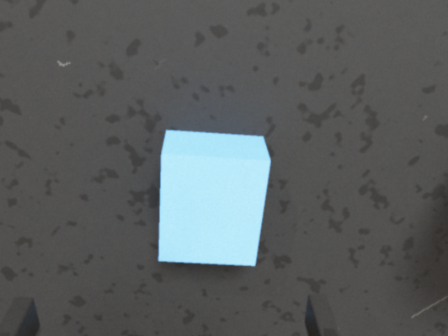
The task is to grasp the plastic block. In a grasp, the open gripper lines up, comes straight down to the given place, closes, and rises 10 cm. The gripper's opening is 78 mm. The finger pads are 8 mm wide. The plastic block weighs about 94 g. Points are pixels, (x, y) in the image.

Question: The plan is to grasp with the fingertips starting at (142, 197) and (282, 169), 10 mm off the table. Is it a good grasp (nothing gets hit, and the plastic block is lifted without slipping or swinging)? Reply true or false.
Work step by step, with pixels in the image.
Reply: Way in: clear.
The fingers overlap it by 21 mm from their tips.
Width at the pads: 57 mm
Once gripped, the pads press on it about 15° from head-on.
Weight: about 94 g
Center of mass: (211, 198), 6 mm horizontally from the middle of where it's gripped
The pads can hold that.
Answer: true
